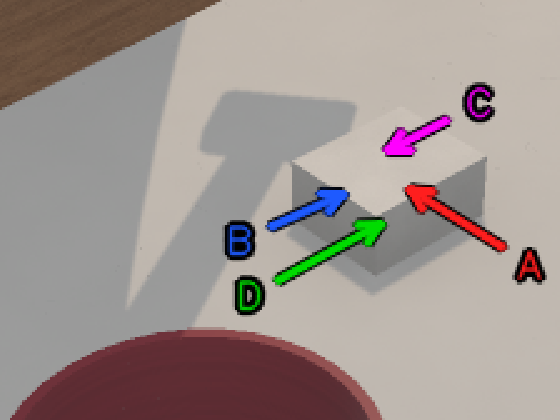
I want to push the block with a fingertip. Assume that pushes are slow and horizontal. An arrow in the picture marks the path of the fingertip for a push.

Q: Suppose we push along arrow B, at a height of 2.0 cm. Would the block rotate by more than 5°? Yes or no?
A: No
